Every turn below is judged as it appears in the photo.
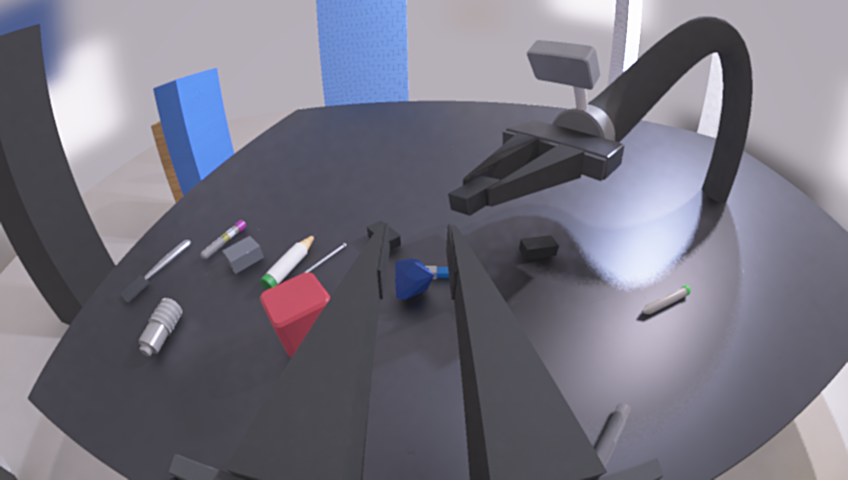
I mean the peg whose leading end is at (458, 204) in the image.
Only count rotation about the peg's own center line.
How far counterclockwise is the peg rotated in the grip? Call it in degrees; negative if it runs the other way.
7.4
